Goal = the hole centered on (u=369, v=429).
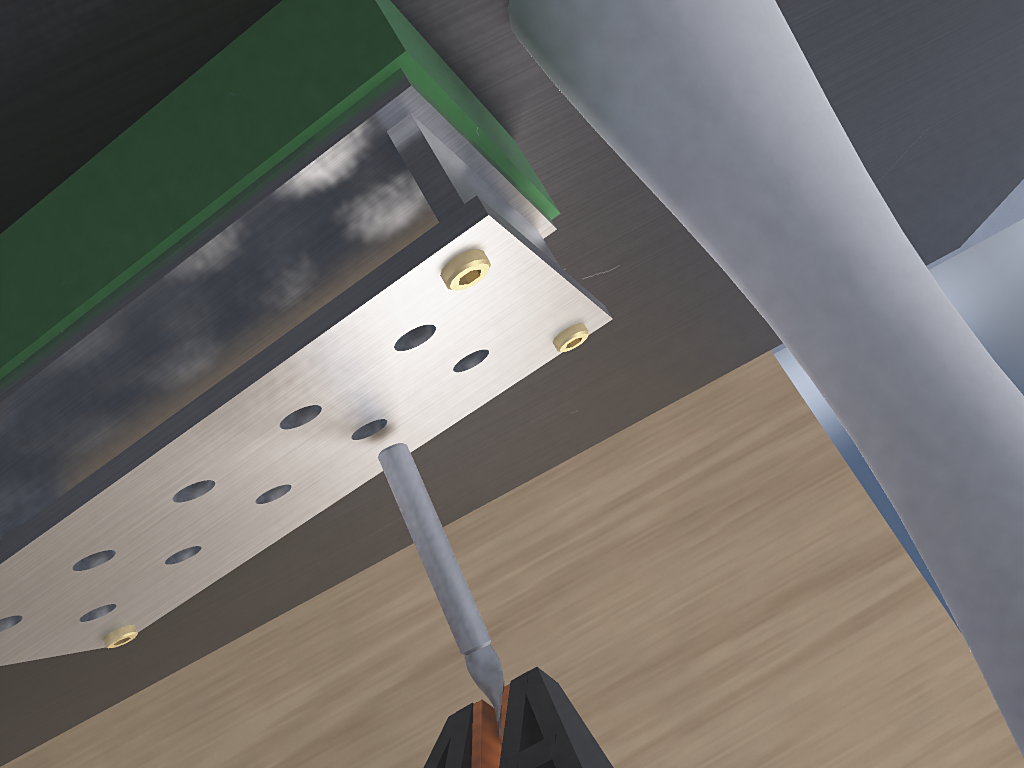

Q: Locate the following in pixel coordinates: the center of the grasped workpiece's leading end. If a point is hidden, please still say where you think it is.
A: (391, 448)
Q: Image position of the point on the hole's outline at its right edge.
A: (387, 420)
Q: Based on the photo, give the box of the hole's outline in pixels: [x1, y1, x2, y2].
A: [351, 419, 387, 440]
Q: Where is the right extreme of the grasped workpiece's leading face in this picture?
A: (402, 443)
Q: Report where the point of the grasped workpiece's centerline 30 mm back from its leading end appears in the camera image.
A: (483, 663)
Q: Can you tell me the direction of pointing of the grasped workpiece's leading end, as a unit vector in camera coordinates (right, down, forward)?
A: [-0.41, -0.89, 0.22]
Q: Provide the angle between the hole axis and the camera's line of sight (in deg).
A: 71.7 degrees
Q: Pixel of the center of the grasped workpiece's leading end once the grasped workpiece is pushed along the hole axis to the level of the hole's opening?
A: (385, 437)
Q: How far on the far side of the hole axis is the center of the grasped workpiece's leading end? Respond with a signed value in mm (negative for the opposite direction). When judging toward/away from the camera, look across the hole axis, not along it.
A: 6.0
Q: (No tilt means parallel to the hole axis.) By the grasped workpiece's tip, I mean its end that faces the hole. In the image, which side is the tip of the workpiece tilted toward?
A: Right
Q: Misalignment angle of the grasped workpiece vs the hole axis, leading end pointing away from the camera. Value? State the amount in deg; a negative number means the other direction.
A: -4.7
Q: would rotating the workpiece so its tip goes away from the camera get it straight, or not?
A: yes
